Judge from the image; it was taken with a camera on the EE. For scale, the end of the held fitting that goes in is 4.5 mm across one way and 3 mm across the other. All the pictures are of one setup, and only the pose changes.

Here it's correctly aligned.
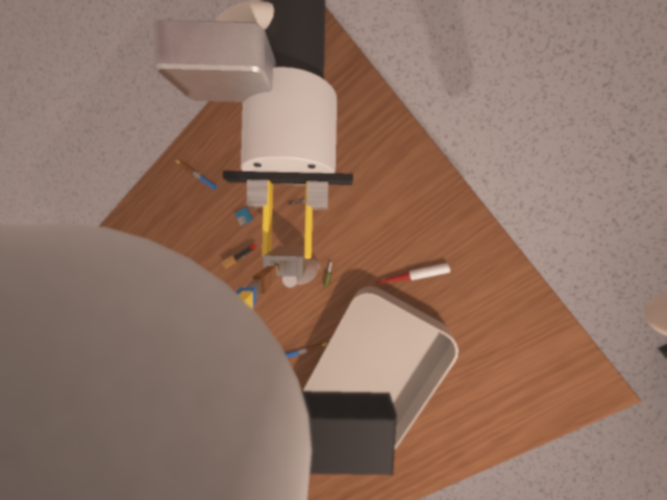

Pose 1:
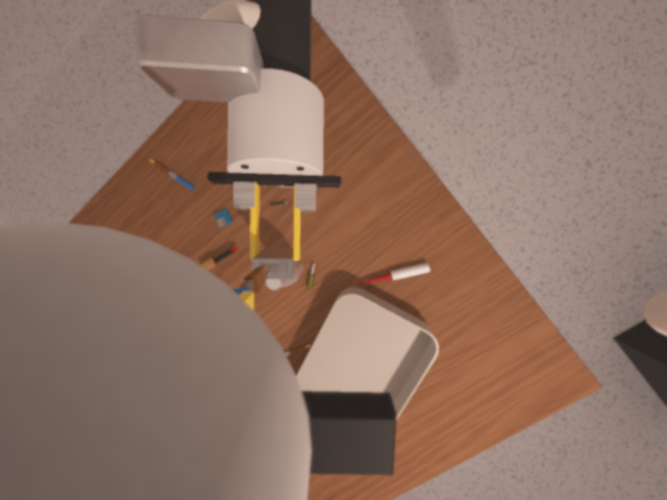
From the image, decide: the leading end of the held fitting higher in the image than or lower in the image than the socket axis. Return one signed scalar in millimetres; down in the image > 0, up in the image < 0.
-1.2
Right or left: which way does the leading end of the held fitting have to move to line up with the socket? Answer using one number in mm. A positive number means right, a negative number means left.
0.2
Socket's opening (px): (265,270)

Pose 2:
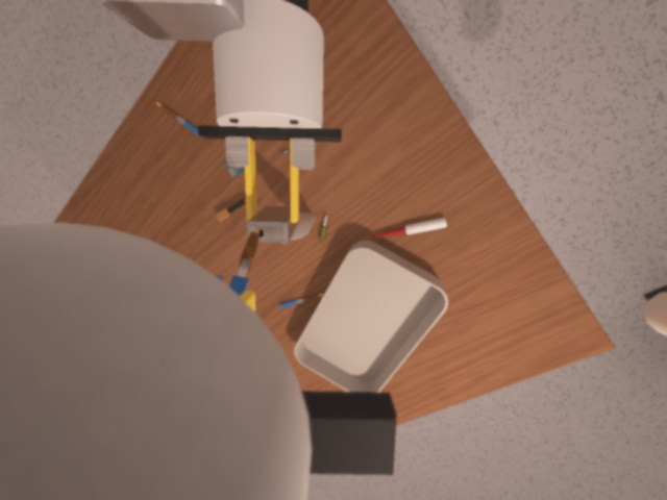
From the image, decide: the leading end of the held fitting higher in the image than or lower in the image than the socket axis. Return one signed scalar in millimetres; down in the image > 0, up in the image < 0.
-2.3
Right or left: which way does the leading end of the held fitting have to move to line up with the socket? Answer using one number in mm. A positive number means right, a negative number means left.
1.3
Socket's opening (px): (260,233)

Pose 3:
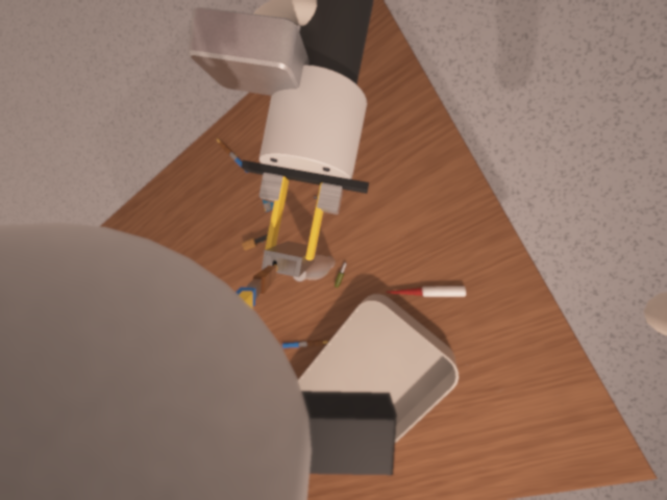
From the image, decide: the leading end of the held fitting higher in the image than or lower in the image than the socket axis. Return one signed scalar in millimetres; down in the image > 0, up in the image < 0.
2.0
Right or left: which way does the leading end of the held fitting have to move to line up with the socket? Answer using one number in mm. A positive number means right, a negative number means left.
-1.7
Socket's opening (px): (274,263)

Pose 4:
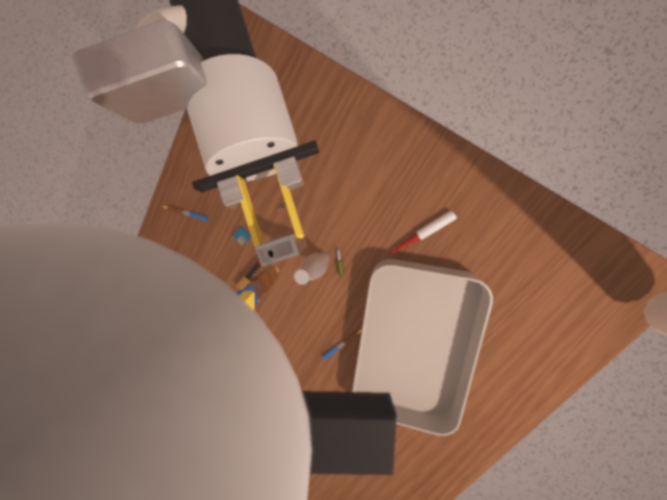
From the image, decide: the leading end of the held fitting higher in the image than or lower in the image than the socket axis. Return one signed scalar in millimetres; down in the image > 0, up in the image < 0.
9.6
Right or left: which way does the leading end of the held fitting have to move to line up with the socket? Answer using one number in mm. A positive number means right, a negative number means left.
-3.1
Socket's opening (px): (270,253)

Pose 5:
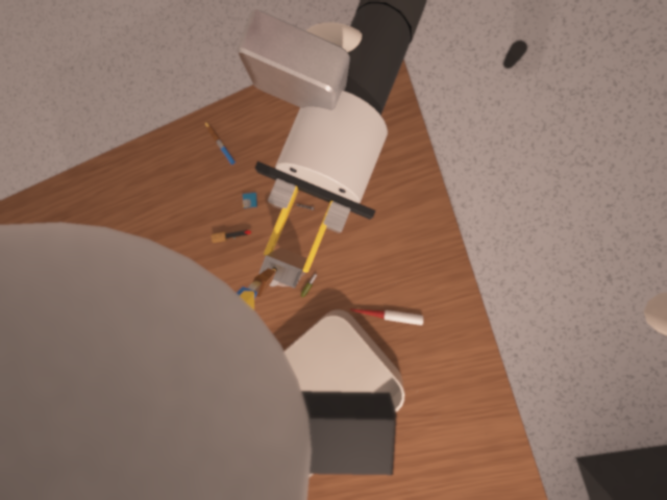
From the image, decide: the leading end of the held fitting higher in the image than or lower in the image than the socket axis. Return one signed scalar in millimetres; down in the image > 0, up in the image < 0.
0.1
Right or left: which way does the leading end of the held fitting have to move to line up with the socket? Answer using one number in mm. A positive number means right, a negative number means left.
-0.1
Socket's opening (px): (274,270)

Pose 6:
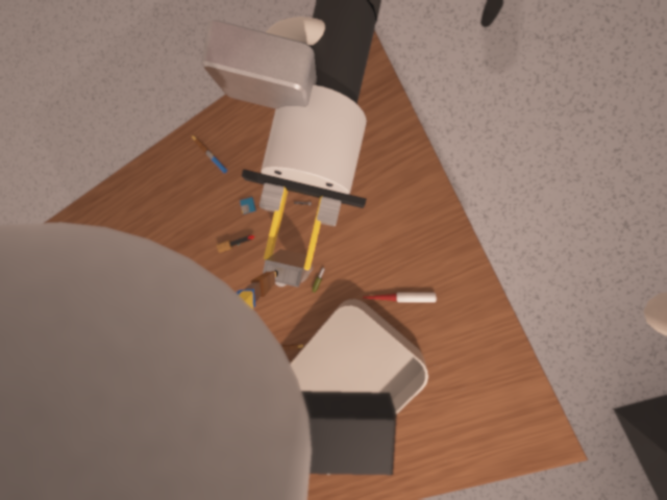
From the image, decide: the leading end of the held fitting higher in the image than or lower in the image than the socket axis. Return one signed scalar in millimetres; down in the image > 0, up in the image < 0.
-1.2
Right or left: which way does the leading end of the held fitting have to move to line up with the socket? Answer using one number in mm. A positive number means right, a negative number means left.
-0.5
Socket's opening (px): (275,273)

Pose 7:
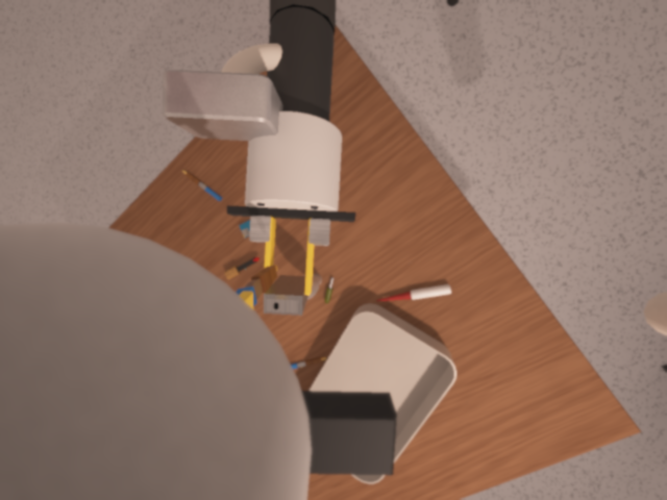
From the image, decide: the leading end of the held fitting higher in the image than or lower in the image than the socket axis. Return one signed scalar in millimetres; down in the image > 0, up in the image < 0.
-24.8
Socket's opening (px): (276,306)
